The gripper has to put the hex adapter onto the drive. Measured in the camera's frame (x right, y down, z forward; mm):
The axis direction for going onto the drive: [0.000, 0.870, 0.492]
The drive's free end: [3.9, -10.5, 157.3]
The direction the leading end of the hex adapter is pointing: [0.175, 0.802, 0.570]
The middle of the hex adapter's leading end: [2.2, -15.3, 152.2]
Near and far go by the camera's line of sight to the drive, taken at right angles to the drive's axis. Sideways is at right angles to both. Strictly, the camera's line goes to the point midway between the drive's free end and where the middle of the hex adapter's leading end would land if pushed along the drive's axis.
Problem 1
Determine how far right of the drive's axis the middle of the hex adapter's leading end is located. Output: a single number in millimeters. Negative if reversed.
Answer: -1.7
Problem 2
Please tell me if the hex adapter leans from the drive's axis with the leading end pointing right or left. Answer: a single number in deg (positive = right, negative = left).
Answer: 10
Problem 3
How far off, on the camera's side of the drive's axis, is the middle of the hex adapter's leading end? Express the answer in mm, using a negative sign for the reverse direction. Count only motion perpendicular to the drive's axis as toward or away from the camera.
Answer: 2.1
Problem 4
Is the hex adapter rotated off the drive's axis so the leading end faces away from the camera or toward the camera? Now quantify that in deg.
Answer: 6° away
